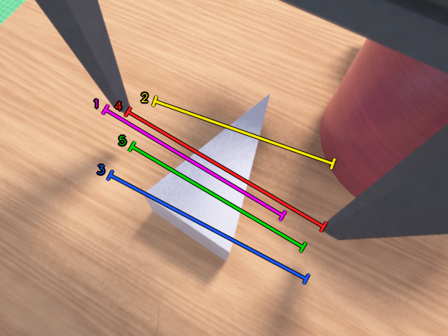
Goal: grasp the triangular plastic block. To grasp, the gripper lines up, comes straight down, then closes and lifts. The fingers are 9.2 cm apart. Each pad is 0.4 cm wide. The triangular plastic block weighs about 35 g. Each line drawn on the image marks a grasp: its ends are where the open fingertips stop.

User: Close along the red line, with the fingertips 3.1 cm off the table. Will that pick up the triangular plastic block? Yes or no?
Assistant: No
